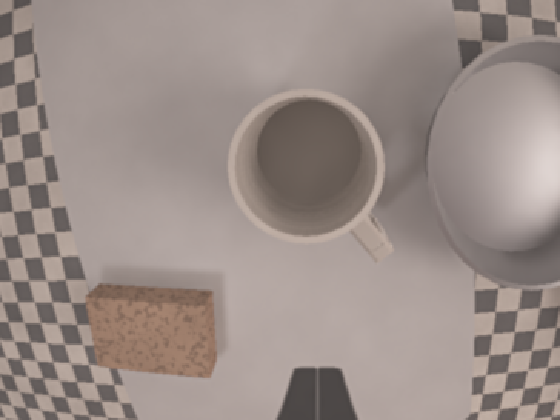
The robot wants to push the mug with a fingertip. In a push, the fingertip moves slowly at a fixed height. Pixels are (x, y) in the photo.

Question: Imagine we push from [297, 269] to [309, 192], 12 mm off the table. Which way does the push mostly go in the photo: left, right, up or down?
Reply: up

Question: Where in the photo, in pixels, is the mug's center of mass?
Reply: [314, 164]

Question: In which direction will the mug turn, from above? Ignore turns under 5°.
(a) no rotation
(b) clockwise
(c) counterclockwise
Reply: a
